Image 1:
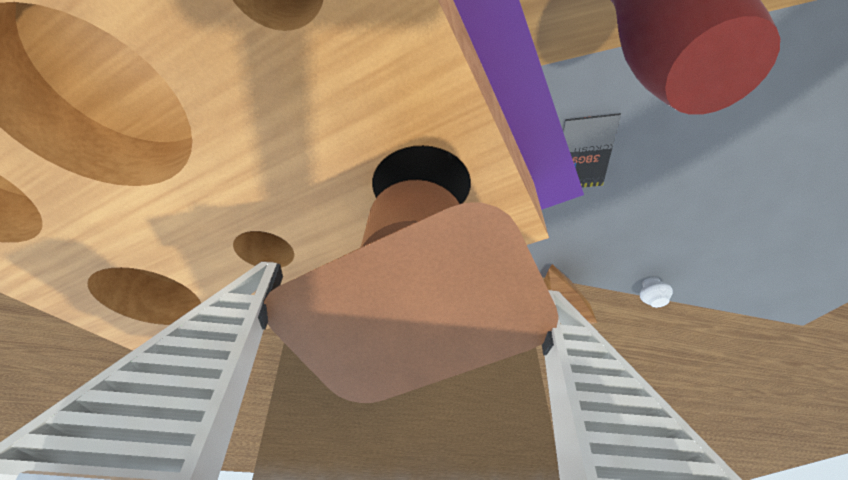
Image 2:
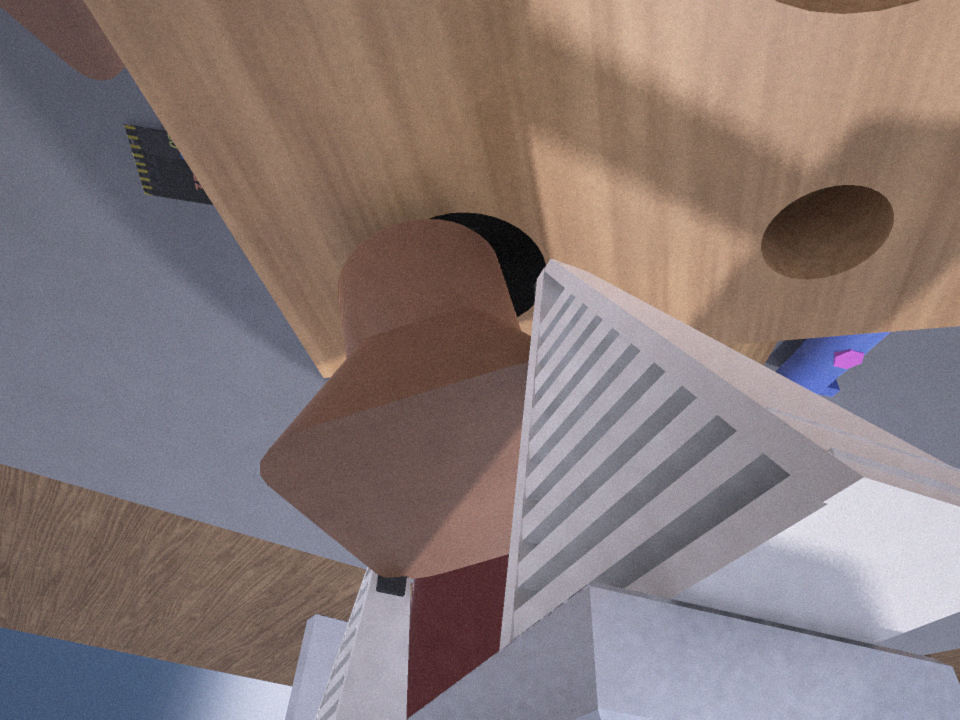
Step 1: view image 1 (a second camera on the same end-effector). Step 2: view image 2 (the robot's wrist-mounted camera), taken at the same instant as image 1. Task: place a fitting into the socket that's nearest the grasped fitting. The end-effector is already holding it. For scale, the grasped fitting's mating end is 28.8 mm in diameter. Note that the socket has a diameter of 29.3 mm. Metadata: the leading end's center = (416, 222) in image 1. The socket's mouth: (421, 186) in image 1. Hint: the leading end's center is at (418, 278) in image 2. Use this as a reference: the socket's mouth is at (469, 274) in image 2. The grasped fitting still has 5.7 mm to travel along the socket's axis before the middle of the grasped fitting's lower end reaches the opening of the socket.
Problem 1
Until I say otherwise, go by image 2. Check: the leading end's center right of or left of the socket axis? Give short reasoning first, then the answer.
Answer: Leading end at (418, 278), socket at (469, 274)
Gap along the axis ≈ 5.7 mm
Pushed straight in, it lands at (422, 256)
Its miss has a component of 48.5 px left
Scale that way ≈ 5.38 px/mm
Offset = 48.5 / 5.38 = 9.0 mm
Answer: Left

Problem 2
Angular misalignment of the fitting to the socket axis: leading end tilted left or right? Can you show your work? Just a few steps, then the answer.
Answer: Leading end at (418, 278)
30 mm back along its center line: (451, 420)
If it were straight, that would be at (394, 417)
The difference has a component of 56.8 px right
At about 6.62 px/mm, that's 56.8 / 6.62 = 8.6 mm
Its back end leans asin(8.6 / 30) = 17° that way, so its leading end points left
Answer: Left

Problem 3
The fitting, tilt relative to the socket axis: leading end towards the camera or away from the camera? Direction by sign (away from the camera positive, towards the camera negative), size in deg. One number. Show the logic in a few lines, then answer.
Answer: If it were straight, the fitting would be seen about 45° from end-on
It's seen about 47° from end-on
Its back end leans 47 - 45 = 2° away from the camera, so its leading end points towards the camera
Answer: -2

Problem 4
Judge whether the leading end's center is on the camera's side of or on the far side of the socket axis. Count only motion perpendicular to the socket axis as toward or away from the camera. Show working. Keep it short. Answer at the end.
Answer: Image 2: leading end at (418, 278), socket at (469, 274)
Image 1: leading end at (416, 222), socket at (421, 186)
Let g be the gap along the axis, d the offset away from image 2's camera, and s the offset to the right in image 2
s ≈ -9.0 mm
In image 2 it looks 1.6 mm out along the axis: 0.69 g + 0.72 d + 0.04 s = 1.6
In image 1 it looks -1.6 mm across the axis (right is positive): 0.99 d - 0.14 s = -1.6
Solving: g = 5.9 mm, d = -2.9 mm
Answer: Camera's side
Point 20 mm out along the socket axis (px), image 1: (421, 236)
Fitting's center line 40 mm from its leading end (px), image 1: (411, 310)
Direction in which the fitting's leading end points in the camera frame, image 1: [0.01, -0.53, 0.85]
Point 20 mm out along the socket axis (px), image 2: (460, 356)
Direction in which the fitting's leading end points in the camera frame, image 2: [-0.22, -0.79, 0.57]
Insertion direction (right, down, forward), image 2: [0.07, -0.77, 0.63]
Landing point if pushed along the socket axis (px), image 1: (416, 208)

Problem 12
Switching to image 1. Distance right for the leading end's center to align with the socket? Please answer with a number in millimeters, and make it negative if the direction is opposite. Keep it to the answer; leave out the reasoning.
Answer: 1.5

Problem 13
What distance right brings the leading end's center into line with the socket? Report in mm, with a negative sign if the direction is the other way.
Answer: 1.5
